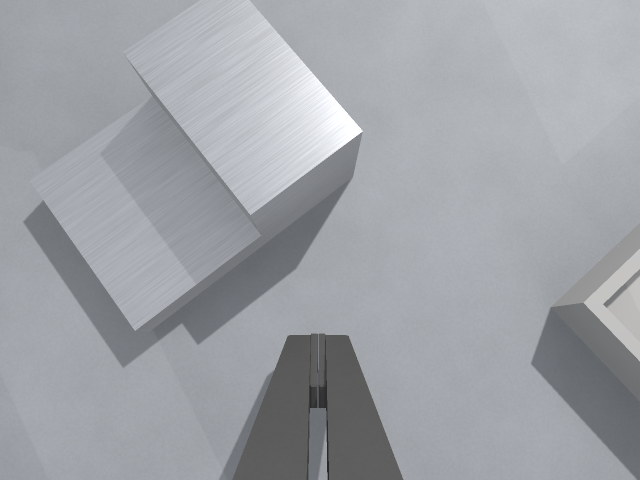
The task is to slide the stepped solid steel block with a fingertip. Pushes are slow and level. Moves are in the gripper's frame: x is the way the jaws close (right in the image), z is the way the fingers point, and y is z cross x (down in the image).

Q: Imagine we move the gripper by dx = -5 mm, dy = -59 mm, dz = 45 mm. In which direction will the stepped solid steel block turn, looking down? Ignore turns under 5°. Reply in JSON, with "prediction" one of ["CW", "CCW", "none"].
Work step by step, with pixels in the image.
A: The push goes from (318, 343) to (302, 116).
In the image, it goes mostly up.
The center of mass is at (219, 149). Projected to the push's height, it's at (222, 155).
The push's line passes right of the center of mass.
Pushing up, right of the center of mass, turns it counterclockwise.
Answer: {"prediction": "CCW"}
